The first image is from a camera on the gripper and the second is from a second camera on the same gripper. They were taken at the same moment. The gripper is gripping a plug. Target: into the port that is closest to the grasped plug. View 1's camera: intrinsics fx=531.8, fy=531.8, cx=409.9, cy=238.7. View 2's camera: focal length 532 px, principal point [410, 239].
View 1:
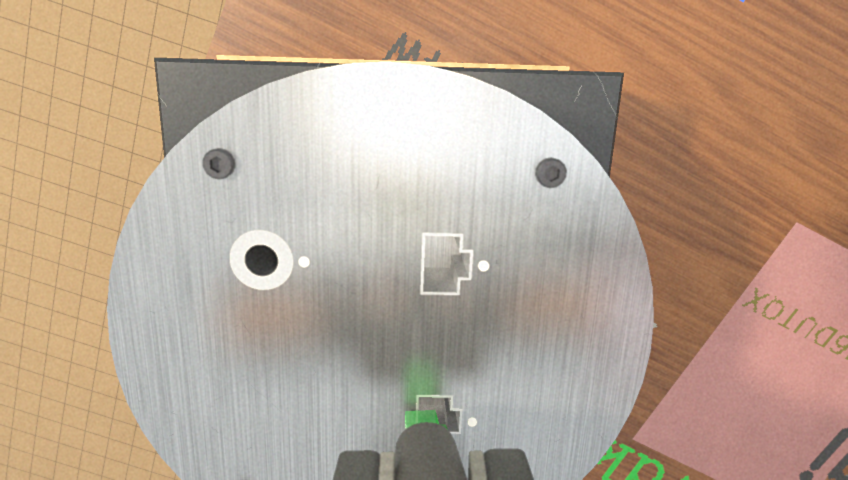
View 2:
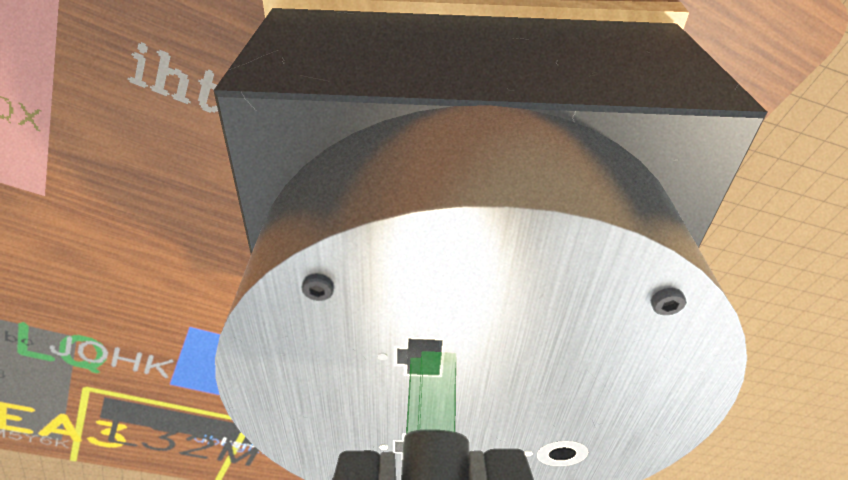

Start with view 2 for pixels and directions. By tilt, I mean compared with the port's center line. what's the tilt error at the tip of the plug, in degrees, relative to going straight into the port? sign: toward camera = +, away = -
+15°
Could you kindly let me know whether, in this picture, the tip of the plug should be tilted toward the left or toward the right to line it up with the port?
The tip should be tilted toward the left.
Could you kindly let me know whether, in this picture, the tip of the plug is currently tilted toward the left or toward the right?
The tip is tilted toward the right.
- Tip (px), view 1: [420, 436]
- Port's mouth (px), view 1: [433, 420]
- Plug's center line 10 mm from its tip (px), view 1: [424, 456]
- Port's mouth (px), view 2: [424, 357]
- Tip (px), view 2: [438, 362]
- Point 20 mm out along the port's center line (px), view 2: [422, 450]
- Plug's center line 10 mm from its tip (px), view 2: [437, 413]
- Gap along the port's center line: 2.7 mm
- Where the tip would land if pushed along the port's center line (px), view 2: [438, 351]
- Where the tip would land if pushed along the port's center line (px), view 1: [420, 428]
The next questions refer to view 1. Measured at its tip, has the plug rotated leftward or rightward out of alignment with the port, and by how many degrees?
Leftward, 3°
